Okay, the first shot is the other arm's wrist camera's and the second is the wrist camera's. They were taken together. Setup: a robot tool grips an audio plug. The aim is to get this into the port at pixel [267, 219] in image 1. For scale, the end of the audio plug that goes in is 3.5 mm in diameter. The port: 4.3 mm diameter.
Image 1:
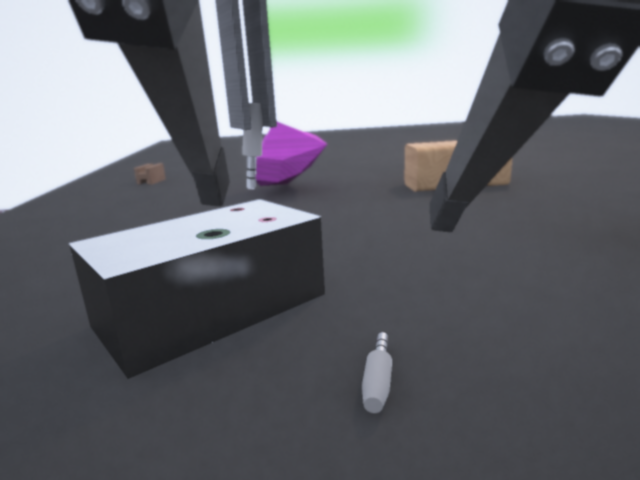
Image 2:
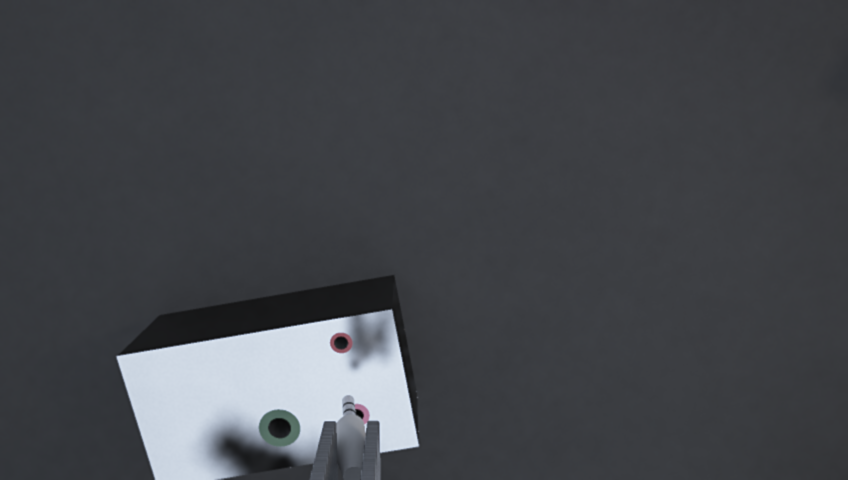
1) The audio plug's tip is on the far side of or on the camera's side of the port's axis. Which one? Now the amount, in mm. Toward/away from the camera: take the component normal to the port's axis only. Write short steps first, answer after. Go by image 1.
Image 1: tip at (250, 188), port at (267, 219)
Image 2: tip at (348, 399), port at (357, 415)
Let g be the gap along the axis, d the offset away from image 1's camera, and s the offset to the right in image 1
s ≈ -5.4 mm
In image 1 it looks 13.6 mm out along the axis: 0.96 g + 0.27 d = 13.6
In image 2 it looks -4.0 mm out along the axis: 0.49 g - 0.85 d + 0.19 s = -4.0
Solving: g = 11.3 mm, d = 10.0 mm
=> far side, 10.0 mm

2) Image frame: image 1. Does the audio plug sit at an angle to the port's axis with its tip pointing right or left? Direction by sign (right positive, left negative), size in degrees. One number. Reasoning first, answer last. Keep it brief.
Tip at (250, 188)
30 mm back along its center line: (253, 114)
If it were straight, that would be at (242, 114)
The difference has a component of 10.6 px right
At about 2.55 px/mm, that's 10.6 / 2.55 = 4.2 mm
Its tail end leans asin(4.2 / 30) = 8° that way, so its tip points left
=> -8
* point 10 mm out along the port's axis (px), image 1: (265, 195)
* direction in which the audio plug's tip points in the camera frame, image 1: [-0.09, 0.94, 0.32]
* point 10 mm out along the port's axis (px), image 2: (354, 432)
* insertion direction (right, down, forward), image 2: [-0.02, -0.26, 0.97]
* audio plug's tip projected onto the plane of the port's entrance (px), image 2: (351, 381)
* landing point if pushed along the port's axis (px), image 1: (253, 214)

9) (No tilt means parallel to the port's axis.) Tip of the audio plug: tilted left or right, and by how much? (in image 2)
Left by 8°

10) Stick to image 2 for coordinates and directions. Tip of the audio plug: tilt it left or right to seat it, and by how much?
Right by 8°

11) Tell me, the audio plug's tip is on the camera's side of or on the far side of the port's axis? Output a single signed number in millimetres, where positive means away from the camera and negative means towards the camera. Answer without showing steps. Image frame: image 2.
-10.9

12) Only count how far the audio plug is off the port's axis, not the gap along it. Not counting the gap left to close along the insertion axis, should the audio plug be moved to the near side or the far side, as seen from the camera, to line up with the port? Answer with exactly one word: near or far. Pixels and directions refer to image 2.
far
